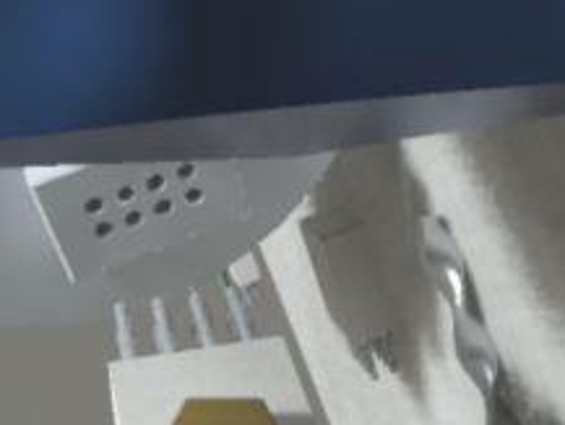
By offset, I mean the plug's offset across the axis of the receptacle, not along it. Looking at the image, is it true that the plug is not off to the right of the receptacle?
Yes

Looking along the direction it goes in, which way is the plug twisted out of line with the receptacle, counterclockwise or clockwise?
It's twisted 13° clockwise out of line.

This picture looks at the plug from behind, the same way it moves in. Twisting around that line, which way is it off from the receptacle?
Clockwise.

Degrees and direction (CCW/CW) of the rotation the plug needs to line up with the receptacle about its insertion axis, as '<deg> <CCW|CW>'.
13 CCW

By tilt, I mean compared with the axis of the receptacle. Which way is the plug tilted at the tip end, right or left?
Right

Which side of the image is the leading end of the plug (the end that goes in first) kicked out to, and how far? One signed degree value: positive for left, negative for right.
-5°

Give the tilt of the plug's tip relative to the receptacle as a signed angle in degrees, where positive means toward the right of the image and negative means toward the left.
+5°
